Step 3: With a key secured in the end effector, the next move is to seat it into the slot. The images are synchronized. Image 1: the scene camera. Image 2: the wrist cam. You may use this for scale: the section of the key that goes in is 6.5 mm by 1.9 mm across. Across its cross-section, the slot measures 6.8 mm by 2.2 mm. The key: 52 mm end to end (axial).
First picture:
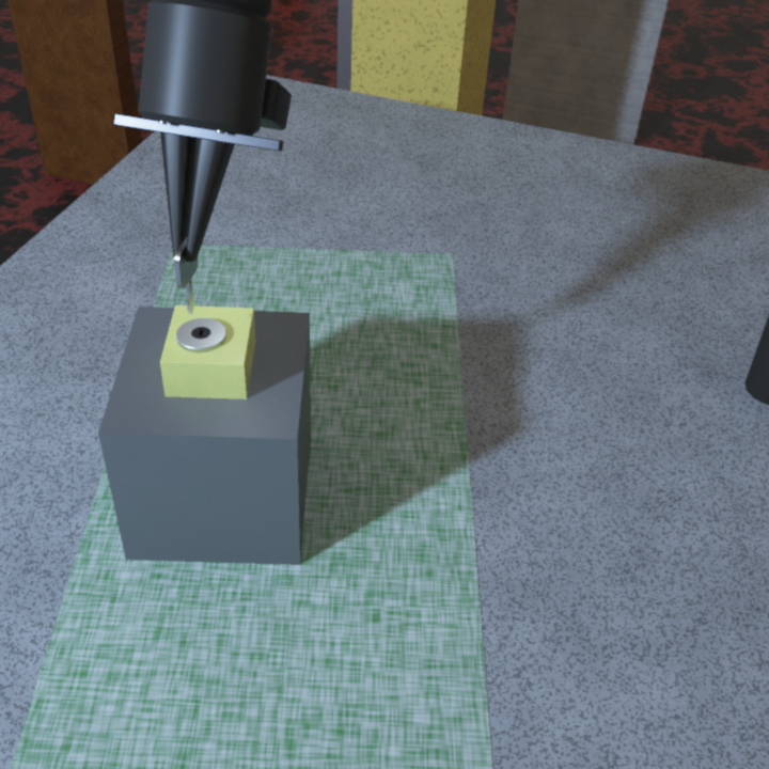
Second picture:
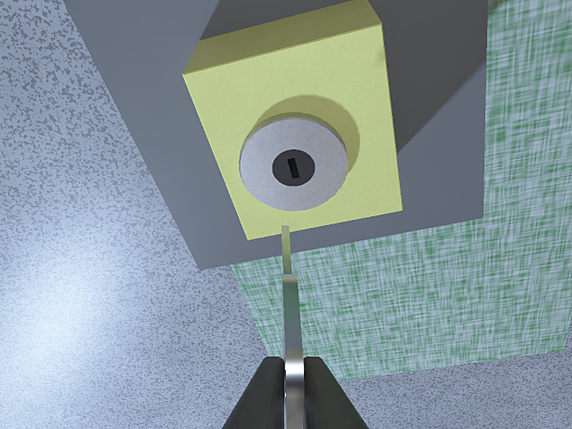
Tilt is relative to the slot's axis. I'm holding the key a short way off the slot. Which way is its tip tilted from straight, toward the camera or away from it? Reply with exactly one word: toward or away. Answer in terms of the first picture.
away
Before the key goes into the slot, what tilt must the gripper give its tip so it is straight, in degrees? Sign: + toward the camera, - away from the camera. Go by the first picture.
+1.9°
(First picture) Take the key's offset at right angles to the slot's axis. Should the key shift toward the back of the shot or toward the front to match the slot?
Toward the back
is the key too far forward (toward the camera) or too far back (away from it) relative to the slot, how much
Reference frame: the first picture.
too far forward, 4.5 mm
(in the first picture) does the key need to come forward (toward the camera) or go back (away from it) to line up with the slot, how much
back, 4.5 mm
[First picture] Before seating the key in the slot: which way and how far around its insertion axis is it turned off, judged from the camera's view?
clockwise 14.0°
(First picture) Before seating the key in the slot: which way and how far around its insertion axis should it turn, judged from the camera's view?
counterclockwise 14.0°
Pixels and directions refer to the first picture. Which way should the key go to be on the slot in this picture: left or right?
right
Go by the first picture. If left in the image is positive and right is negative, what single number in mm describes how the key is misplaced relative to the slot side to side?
+5.0 mm
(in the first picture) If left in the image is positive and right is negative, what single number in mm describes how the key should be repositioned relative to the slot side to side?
-5.0 mm
